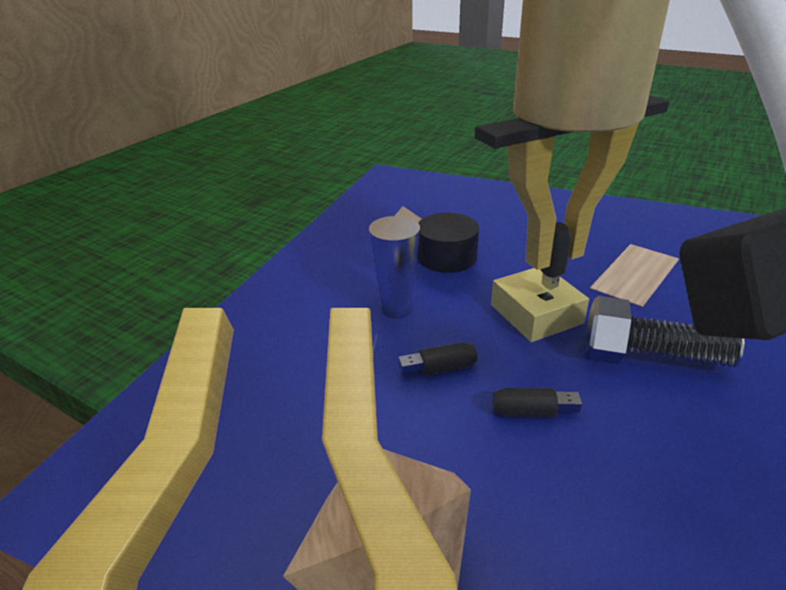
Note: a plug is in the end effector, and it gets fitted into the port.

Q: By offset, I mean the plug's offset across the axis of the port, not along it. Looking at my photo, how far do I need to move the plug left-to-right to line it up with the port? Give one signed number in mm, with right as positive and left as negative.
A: -1.5 mm
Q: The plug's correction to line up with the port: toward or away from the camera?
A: Toward
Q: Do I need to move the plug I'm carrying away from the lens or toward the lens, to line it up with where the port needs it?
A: I need to move it toward the lens.
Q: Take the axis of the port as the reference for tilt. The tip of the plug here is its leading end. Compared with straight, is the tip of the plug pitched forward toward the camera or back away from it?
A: The tip is pitched back away from the camera.
